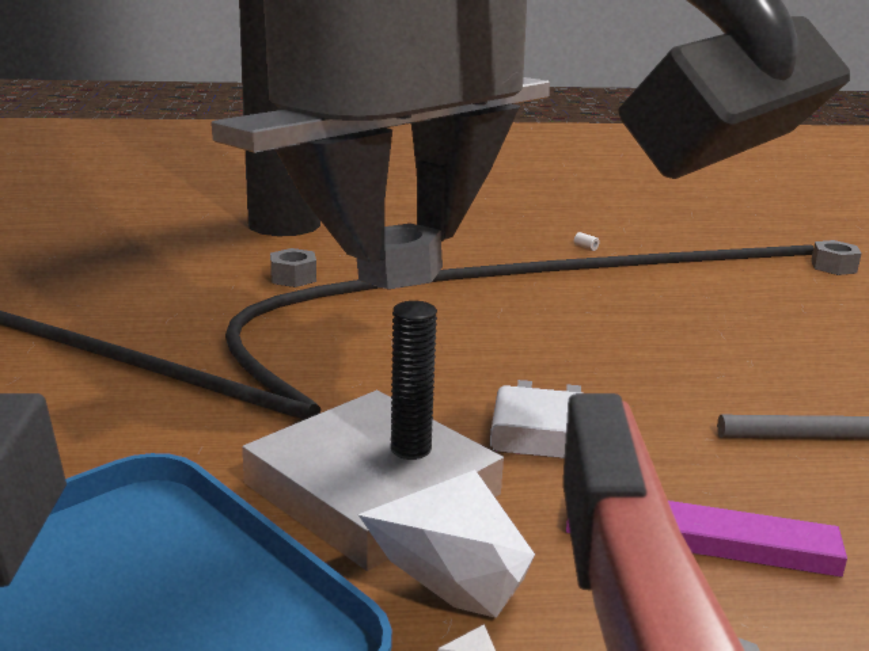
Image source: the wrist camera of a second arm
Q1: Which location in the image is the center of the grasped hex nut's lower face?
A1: (401, 274)
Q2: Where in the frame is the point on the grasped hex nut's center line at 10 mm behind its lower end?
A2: (398, 246)
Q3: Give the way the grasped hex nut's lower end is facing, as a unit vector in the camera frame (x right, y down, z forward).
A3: [0.07, 0.92, 0.39]
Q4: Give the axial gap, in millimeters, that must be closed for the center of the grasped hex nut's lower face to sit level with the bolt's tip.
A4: 14 mm
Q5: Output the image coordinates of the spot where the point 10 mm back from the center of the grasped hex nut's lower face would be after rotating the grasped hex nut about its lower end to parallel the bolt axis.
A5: (401, 246)
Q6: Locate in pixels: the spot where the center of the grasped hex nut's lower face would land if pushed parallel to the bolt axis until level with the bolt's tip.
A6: (400, 312)
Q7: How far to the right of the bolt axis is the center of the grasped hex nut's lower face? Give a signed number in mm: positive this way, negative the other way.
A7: -5
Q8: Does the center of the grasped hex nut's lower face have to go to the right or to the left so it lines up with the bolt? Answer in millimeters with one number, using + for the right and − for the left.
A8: +5
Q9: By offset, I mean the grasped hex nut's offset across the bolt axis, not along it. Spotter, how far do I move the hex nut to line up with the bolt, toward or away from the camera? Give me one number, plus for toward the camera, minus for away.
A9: -4 mm
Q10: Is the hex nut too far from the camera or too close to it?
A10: Too close to the camera, by 4 mm.
